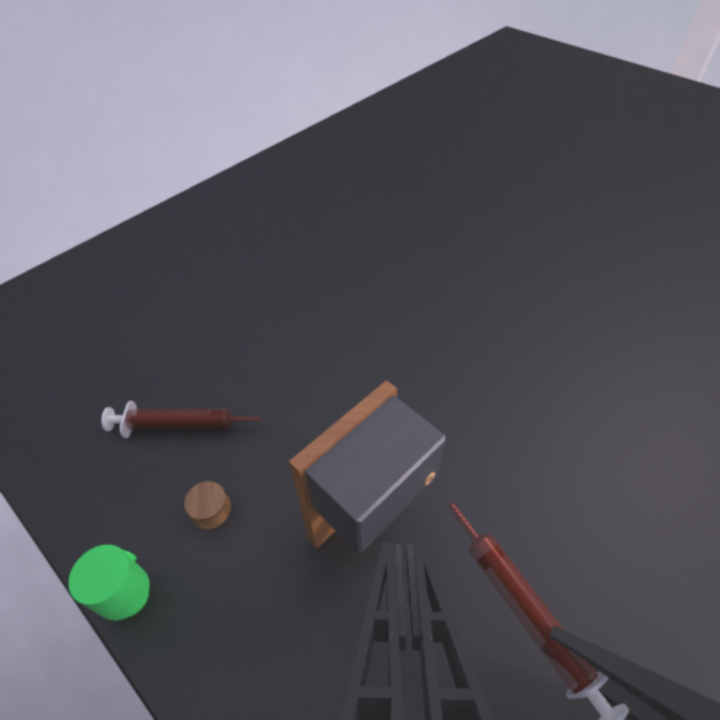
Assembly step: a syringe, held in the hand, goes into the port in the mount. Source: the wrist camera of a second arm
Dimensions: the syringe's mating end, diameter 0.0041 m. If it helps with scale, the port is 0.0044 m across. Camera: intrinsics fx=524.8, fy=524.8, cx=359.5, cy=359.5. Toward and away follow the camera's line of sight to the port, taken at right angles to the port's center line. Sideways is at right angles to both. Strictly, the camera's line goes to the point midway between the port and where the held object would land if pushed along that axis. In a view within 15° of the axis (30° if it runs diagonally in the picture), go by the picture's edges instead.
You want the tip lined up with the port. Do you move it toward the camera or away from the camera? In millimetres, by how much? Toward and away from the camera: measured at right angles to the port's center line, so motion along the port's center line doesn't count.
Can't tell exactly from this view: probably between 7.0 mm toward and 4.0 mm away. A closer look or another angle would help.

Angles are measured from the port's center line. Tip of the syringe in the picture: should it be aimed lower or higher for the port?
lower

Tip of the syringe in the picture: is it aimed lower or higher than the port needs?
higher

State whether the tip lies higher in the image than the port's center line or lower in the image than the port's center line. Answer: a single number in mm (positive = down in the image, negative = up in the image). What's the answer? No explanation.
3.1

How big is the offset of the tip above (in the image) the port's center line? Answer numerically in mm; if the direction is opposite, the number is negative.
-3.1
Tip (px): (450, 504)
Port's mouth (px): (430, 479)
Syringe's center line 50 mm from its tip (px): (514, 589)
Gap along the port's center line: 17.1 mm
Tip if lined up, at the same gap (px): (454, 500)
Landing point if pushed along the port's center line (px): (426, 483)
